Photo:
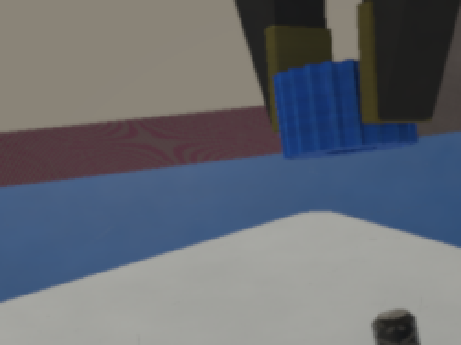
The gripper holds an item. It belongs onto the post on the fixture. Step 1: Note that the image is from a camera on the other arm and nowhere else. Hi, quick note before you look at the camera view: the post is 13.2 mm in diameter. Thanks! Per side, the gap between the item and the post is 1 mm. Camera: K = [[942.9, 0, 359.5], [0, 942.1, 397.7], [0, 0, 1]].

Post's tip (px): (392, 314)
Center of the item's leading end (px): (350, 150)
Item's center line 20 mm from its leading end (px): (342, 76)
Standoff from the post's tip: 46.7 mm
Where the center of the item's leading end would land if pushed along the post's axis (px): (379, 309)
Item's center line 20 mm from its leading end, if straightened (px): (337, 76)
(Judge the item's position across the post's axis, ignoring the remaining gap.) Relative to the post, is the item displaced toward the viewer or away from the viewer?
Away from the viewer
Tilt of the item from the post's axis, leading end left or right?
Left
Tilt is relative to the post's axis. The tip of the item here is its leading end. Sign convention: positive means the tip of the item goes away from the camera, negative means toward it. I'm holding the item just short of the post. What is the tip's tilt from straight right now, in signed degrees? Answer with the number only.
-9
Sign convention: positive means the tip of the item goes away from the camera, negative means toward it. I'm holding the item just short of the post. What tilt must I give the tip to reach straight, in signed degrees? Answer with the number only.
9
